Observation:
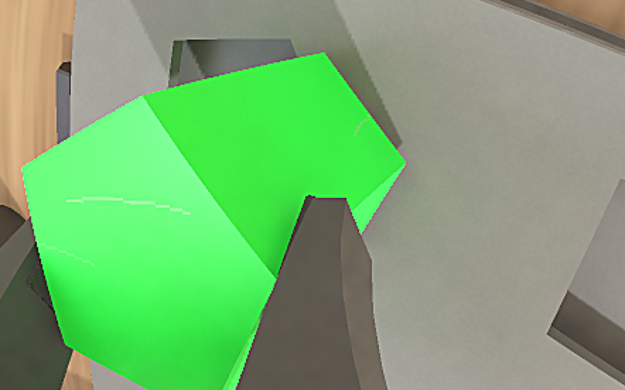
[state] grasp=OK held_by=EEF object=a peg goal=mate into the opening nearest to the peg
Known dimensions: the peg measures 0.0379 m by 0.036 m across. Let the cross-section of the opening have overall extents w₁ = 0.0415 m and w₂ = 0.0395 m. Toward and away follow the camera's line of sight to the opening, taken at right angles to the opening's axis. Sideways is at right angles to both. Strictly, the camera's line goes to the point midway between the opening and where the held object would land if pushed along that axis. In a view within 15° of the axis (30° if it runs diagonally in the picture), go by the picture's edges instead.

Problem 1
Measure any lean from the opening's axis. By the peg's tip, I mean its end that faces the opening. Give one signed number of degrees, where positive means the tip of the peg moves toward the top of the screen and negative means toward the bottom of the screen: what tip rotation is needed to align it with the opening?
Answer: 6.9
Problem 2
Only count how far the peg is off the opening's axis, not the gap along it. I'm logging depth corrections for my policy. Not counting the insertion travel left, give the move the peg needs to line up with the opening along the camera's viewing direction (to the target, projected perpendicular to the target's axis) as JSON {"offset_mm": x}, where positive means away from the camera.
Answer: {"offset_mm": 9.3}
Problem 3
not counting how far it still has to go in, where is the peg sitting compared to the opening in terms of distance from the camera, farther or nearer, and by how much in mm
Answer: nearer, 9.3 mm
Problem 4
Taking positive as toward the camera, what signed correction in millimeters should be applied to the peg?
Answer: -9.3 mm
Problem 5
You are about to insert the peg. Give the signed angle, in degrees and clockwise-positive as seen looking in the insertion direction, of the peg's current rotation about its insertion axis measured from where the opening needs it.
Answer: -21.4°
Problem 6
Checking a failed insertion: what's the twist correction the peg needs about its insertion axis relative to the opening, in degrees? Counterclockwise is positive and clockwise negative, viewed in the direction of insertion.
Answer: -21.4°
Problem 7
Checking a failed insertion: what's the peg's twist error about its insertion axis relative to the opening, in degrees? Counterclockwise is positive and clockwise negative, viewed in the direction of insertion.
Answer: 21.4°
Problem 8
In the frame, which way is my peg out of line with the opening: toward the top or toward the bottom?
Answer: bottom
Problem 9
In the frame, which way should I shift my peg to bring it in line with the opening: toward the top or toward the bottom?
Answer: top
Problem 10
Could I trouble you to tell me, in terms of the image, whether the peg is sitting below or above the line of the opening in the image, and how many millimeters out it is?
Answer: Below, 11.4 mm
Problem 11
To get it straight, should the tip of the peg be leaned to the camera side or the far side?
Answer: Lean it 6.3° to the camera side.
